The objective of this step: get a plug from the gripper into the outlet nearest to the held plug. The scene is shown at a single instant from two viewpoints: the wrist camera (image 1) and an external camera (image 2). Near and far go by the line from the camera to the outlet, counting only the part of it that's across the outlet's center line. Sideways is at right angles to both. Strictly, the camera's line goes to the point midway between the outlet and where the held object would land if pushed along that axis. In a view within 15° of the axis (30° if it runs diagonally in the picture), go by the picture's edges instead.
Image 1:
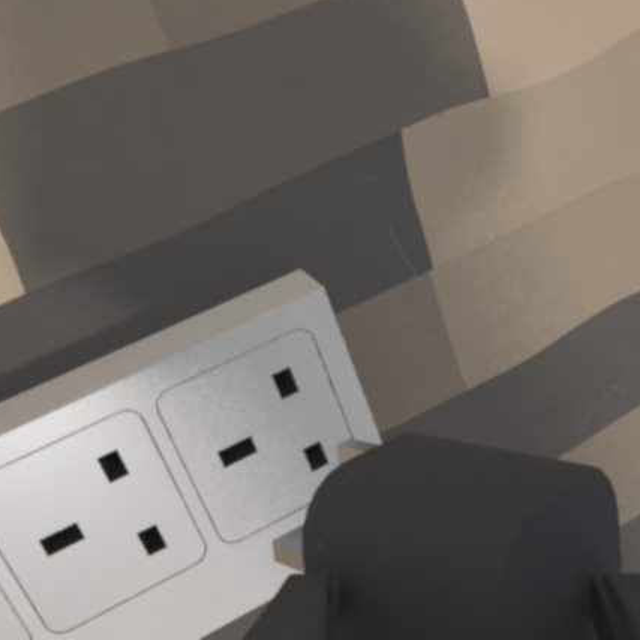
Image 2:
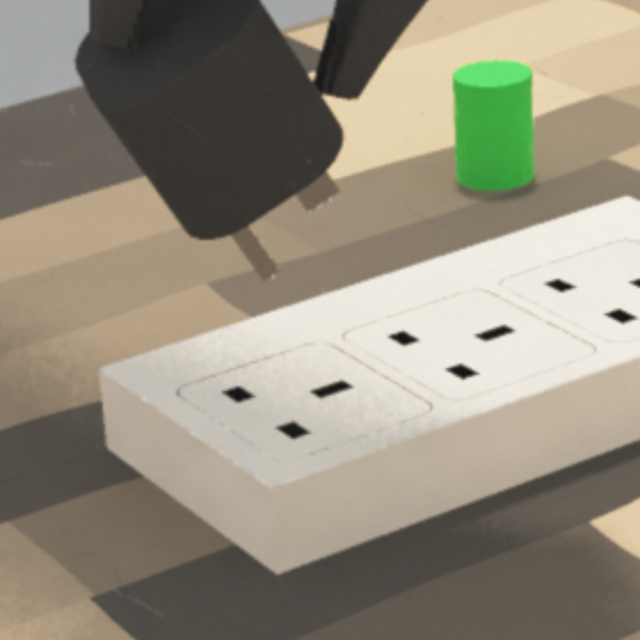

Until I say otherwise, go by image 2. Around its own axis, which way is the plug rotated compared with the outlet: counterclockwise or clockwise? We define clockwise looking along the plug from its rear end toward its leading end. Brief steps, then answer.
Across its leading end, its midline runs from (246,250) to (338,188)
Matched to the outlet, that would run from (253,257) to (331,182)
So it's rolled about 18° clockwise
So: Clockwise
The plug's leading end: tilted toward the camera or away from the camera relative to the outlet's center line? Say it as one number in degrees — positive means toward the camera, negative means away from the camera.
-15
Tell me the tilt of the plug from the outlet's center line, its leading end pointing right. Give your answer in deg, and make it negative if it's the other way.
25
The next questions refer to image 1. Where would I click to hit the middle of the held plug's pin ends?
(315,525)
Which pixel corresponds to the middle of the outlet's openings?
(266,438)
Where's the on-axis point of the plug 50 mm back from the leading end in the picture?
(543,600)
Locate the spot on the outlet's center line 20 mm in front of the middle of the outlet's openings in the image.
(287,475)
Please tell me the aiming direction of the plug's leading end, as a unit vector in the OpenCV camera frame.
[-0.74, -0.02, 0.67]
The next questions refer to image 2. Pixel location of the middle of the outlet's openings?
(302,399)
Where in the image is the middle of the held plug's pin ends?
(292,219)
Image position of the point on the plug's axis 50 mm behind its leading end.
(173,45)
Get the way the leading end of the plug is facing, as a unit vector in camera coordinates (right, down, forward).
[0.51, 0.63, 0.58]
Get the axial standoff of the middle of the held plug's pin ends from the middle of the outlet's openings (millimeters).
41.8 mm
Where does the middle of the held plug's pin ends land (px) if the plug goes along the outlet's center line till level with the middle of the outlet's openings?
(304,399)
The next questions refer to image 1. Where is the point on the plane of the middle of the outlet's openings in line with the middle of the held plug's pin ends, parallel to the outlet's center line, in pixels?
(264,437)
